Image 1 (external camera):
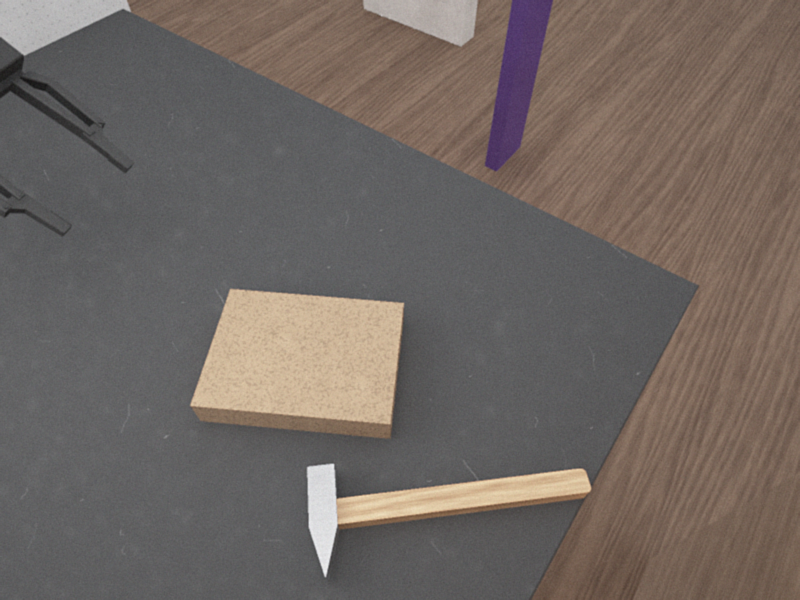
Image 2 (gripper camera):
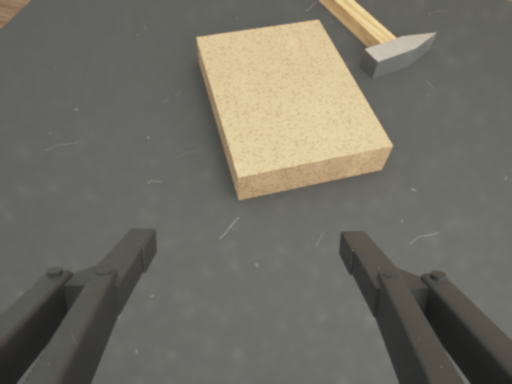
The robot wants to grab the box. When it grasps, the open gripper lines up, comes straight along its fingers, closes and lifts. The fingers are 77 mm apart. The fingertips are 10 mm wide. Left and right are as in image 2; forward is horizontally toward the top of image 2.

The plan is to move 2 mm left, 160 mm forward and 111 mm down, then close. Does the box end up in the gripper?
No

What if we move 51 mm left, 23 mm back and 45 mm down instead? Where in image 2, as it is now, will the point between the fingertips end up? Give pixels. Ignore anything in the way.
(141, 326)

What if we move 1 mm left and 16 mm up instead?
(245, 222)

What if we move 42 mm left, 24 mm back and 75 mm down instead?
(170, 343)

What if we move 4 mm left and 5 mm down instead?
(238, 246)

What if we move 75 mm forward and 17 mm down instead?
(249, 134)

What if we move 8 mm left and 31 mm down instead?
(231, 270)

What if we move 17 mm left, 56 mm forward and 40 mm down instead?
(219, 184)

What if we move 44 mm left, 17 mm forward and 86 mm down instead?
(176, 279)
